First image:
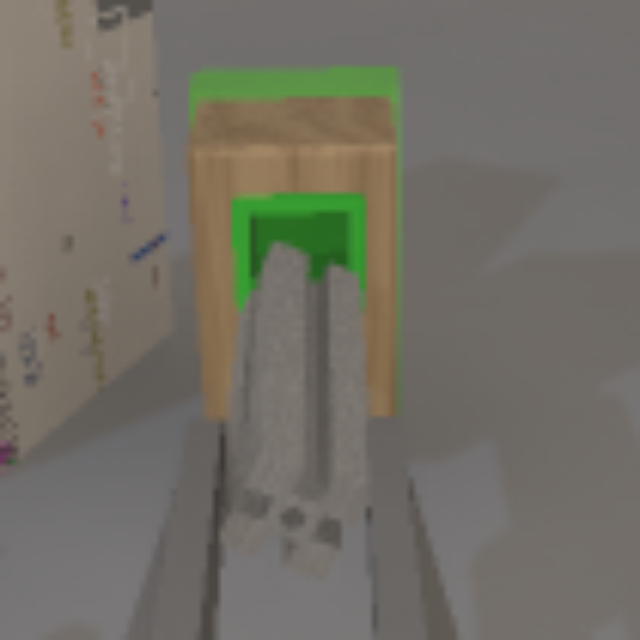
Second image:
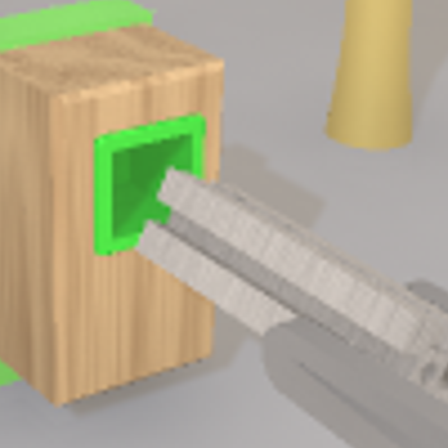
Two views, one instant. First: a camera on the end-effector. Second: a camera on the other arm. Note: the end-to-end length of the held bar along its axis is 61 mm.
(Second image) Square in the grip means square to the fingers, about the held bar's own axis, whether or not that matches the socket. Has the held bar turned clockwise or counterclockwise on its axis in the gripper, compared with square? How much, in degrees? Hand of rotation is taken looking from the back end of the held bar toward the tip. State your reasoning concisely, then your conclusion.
Across its tip, its midline runs from [168, 257] to [202, 177]
Square in the fingers, that would run from [184, 257] to [186, 177]
So it's rolled about 26° clockwise
=> clockwise, 26°

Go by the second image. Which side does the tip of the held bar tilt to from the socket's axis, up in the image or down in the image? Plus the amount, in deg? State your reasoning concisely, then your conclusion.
Tip at [185, 217]
50 mm back along its center line: [378, 339]
If it were straight, that would be at [378, 339]
The difference has a component of 0.0 px down in the image
At about 6.74 px/mm, that's 0.0 / 6.74 = 0.0 mm
Its back end leans asin(0.0 / 50) = 0° that way
=> 0°

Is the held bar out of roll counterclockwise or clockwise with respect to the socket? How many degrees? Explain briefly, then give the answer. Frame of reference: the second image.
Across its tip, its midline runs from [168, 257] to [202, 177]
Matched to the socket, that would run from [184, 257] to [186, 177]
So it's rolled about 26° clockwise
=> clockwise, 26°
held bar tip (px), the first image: [298, 295]
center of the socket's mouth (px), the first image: [299, 258]
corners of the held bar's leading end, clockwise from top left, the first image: [274, 240], [360, 275], [321, 348], [238, 316]
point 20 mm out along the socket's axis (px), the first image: [298, 312]
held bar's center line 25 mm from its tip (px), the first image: [296, 372]
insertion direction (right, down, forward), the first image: [-0.06, -0.51, 0.86]
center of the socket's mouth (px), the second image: [152, 186]
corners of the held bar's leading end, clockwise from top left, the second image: [169, 167], [233, 186], [200, 265], [135, 249]
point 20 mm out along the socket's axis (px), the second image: [220, 227]
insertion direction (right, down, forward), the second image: [-0.58, -0.49, 0.65]
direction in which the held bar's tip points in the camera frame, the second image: [-0.58, -0.49, 0.65]
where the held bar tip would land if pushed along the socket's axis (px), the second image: [151, 196]
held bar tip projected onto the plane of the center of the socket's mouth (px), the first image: [299, 268]
